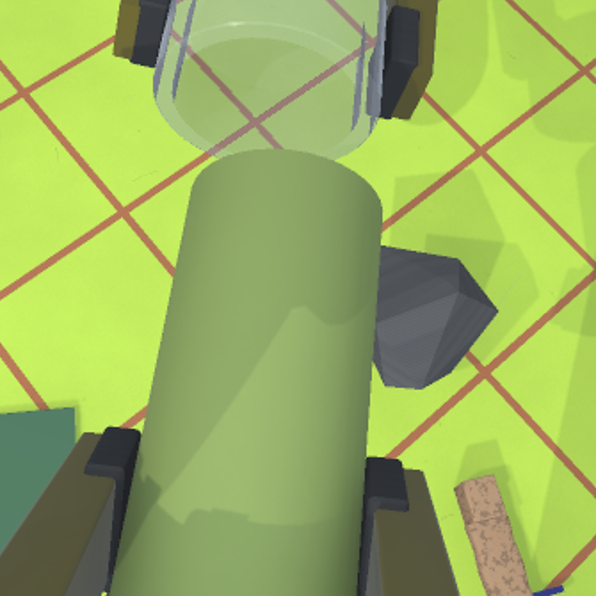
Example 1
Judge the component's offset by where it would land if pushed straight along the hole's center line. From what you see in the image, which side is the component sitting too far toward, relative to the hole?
The right
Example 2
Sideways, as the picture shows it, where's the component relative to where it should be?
Too far right
